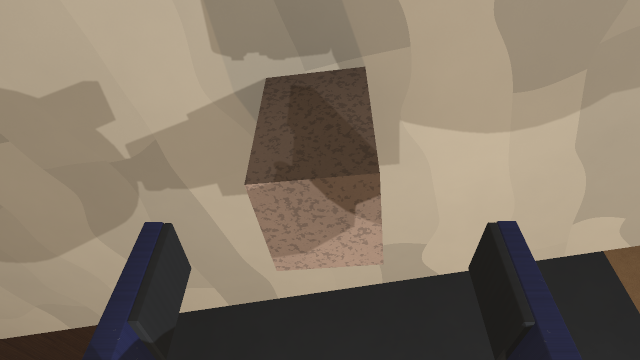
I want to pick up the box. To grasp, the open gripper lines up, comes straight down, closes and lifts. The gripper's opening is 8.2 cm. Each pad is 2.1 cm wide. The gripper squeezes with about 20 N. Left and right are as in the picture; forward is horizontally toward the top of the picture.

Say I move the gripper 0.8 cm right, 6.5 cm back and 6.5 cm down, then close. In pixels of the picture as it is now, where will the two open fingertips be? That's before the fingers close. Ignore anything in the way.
[260, 217] and [422, 217]

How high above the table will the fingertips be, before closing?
6.0 cm

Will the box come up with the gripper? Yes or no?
Yes

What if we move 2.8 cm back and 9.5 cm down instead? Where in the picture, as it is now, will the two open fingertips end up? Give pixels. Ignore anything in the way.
[244, 123] and [410, 122]

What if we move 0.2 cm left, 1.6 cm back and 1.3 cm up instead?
[179, 315] and [466, 316]

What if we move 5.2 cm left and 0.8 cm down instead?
[15, 221] and [290, 220]

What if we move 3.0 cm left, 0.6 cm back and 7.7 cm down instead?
[161, 106] and [353, 104]
